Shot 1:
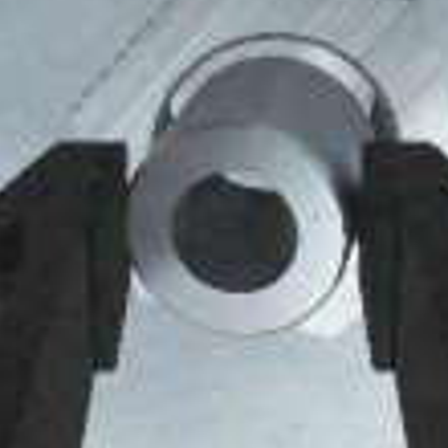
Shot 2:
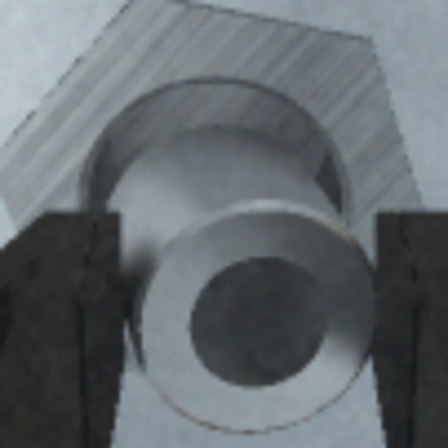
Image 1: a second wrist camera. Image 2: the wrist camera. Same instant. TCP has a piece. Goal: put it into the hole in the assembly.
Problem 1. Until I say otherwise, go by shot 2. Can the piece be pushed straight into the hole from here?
No. Tilt the piece's rear end 11° left and 2° to the far side, pivoting on its leading end. Then guide it straight in.
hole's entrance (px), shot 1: (275, 156)
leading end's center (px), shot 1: (275, 155)
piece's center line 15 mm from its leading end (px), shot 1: (247, 208)
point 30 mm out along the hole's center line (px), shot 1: (281, 263)
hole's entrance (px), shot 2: (214, 209)
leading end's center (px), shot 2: (214, 232)
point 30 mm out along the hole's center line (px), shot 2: (207, 352)
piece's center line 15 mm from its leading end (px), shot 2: (245, 294)
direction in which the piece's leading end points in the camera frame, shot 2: [-0.19, -0.39, 0.90]
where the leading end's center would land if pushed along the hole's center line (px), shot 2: (215, 220)
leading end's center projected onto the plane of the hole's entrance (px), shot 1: (274, 146)
